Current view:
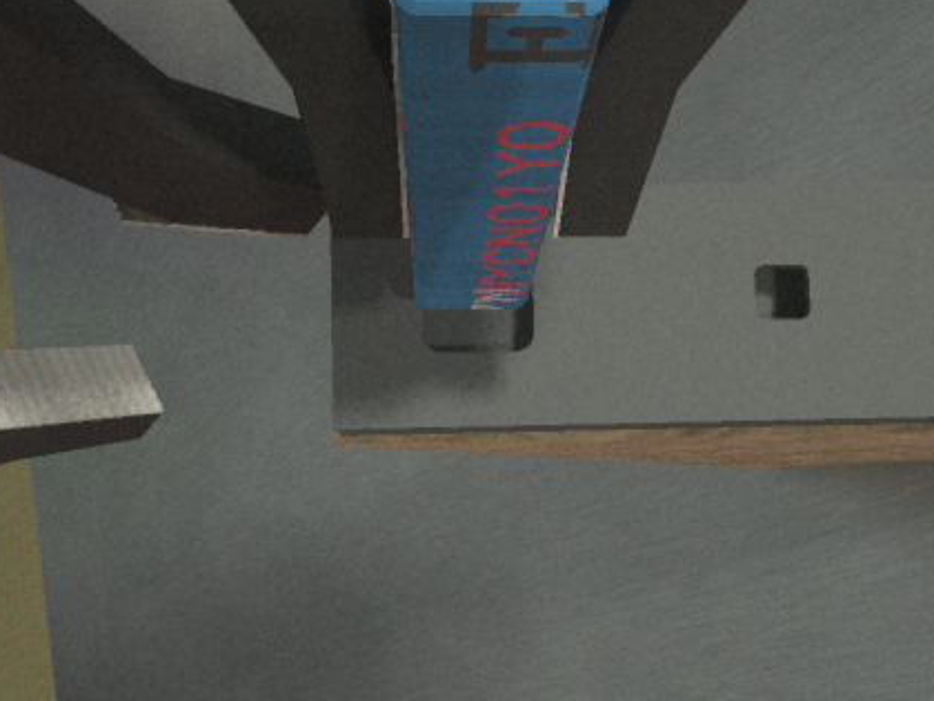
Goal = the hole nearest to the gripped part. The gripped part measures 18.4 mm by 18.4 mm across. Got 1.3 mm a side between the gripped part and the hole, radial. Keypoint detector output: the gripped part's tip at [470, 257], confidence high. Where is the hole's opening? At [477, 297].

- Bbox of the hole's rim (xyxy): [420, 241, 534, 353]
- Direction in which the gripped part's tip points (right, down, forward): [-0.03, 0.20, 0.98]
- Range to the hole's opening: 17.2 cm
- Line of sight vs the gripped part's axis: 23 deg

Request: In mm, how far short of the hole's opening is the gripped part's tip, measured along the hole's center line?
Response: Can't tell exactly when looking along the axis: about 6 to 24 mm. A look from the side would help.
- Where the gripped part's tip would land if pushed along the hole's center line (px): [466, 290]

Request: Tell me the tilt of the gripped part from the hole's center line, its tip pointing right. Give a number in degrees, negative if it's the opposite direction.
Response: 0

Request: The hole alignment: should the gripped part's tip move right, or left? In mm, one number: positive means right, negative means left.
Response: 2.1

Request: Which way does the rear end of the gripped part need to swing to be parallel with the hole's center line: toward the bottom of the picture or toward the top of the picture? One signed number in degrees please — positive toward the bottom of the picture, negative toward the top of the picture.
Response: 7

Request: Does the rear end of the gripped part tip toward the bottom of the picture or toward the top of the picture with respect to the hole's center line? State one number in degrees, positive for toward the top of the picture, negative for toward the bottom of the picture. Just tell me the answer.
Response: 7

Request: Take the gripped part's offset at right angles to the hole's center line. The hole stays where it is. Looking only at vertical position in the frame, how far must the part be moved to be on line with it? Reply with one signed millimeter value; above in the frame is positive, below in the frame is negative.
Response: -1.4 mm
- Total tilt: 7 deg
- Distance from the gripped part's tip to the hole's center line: 2.5 mm
